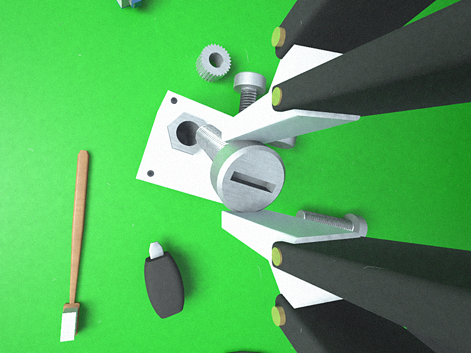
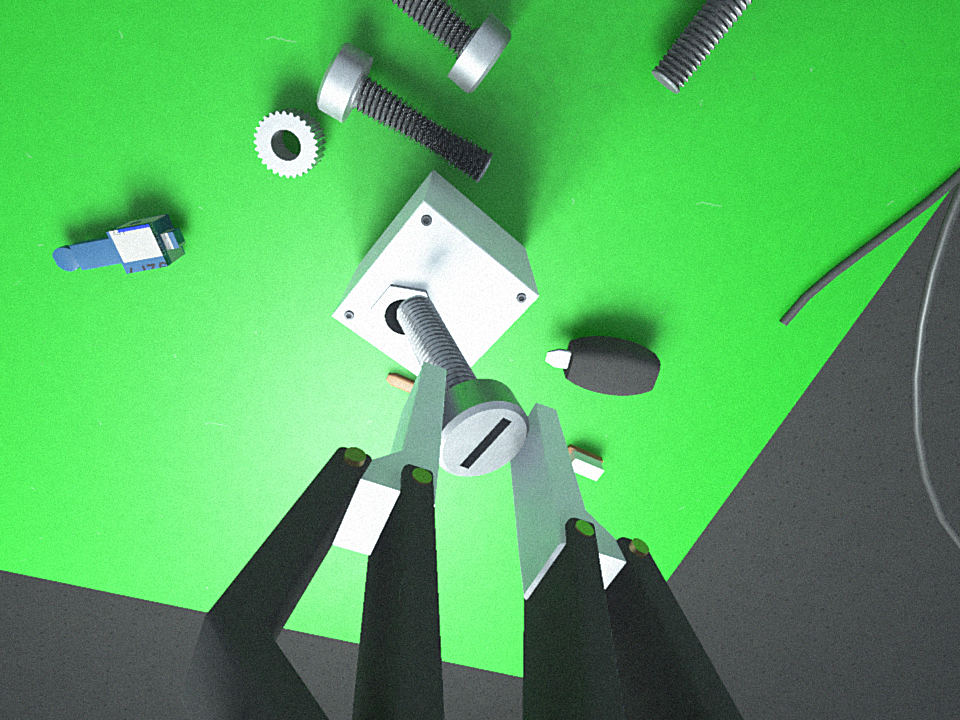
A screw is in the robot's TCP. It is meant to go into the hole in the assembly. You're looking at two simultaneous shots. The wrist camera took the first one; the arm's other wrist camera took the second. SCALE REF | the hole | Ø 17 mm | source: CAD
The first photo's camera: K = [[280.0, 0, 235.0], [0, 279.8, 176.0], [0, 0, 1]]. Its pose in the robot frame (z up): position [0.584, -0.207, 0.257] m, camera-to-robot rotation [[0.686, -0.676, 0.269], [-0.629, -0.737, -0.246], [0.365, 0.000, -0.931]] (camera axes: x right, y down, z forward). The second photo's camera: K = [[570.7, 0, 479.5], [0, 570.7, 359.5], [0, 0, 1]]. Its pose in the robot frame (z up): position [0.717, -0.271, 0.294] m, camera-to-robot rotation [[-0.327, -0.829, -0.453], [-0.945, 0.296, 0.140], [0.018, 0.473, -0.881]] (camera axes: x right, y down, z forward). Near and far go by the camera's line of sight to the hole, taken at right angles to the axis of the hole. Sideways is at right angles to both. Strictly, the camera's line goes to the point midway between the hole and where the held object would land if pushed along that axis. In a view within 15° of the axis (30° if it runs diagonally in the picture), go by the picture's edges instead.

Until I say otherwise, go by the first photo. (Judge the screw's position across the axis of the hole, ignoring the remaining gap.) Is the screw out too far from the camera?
Yes
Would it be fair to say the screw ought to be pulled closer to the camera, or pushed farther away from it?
pulled
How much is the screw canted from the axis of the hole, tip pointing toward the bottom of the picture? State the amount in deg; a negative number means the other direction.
-18
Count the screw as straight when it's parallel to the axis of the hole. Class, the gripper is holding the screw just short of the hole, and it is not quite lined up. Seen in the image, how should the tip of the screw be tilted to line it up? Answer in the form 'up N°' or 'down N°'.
down 18°
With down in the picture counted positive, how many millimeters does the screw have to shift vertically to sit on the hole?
-7.3 mm
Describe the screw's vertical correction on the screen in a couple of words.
Move it up
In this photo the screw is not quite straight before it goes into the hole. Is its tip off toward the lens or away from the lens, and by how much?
Away from the lens, 12°
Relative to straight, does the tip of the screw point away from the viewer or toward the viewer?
away
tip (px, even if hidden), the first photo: (207, 135)
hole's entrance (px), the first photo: (188, 133)
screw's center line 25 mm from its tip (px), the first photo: (217, 146)
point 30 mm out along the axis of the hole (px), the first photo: (199, 125)
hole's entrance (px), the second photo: (404, 317)
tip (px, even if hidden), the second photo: (415, 311)
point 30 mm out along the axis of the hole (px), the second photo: (396, 349)
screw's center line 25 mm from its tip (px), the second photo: (433, 345)
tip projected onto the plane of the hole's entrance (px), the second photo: (417, 300)
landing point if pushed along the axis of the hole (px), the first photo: (202, 138)
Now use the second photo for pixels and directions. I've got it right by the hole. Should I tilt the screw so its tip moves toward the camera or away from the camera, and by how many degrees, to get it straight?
Tip away from the camera, 4°
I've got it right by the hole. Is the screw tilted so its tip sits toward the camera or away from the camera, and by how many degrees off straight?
Tip toward the camera, 4°
